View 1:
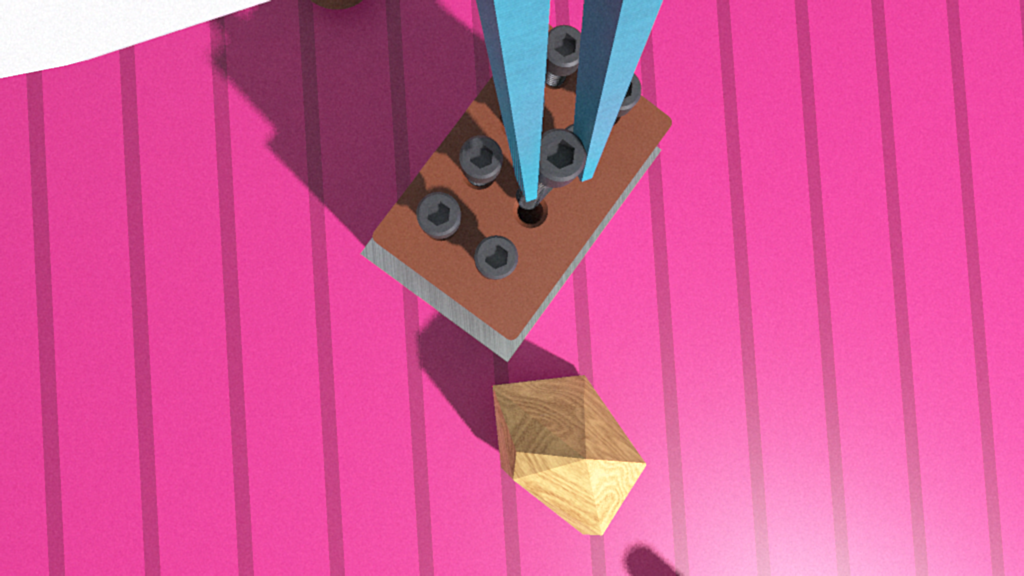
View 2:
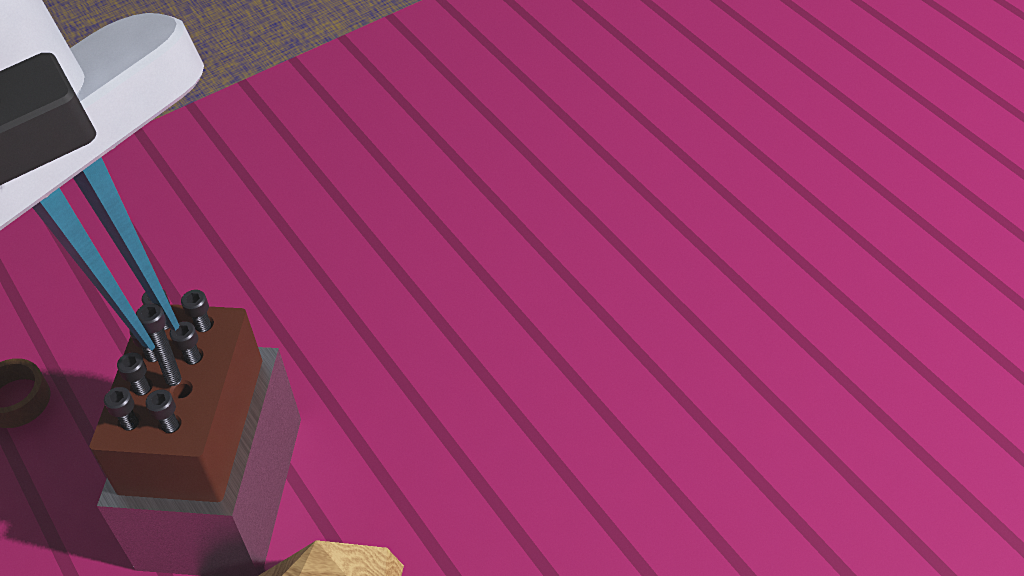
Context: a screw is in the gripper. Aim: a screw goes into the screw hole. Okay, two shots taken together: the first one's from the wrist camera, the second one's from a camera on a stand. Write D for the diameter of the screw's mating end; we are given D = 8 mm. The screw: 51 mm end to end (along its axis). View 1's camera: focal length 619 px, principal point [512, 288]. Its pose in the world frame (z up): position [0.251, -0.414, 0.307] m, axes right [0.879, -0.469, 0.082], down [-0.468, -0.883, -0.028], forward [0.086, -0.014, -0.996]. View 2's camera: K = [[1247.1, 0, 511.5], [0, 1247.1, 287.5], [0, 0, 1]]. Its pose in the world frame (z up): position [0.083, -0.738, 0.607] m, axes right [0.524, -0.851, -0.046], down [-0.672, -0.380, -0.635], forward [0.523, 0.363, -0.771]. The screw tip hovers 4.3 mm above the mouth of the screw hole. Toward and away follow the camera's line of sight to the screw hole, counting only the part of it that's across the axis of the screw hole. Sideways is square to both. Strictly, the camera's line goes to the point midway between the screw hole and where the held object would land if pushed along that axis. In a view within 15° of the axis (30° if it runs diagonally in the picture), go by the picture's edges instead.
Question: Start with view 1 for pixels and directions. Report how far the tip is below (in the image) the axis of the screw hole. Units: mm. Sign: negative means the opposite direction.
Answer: -3.7
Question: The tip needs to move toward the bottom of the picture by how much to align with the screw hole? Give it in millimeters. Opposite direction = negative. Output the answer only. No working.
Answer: 3.7
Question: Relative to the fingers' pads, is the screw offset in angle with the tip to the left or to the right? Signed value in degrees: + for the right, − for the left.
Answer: -2
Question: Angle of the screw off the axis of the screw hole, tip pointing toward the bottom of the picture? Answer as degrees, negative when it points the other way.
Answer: 1
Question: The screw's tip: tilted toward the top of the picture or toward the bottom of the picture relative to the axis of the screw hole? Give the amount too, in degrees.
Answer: down, 1°
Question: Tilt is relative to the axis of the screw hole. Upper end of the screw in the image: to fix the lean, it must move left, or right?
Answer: left
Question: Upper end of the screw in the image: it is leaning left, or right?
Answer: right
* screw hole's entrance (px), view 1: [530, 210]
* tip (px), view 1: [528, 196]
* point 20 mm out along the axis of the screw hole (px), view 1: [538, 200]
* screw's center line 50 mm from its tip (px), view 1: [559, 155]
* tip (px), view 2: [173, 380]
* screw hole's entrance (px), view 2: [181, 389]
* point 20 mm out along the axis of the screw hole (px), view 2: [170, 365]
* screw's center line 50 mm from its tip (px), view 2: [149, 313]
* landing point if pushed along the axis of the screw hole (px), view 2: [176, 385]
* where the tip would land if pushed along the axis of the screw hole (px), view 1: [526, 199]
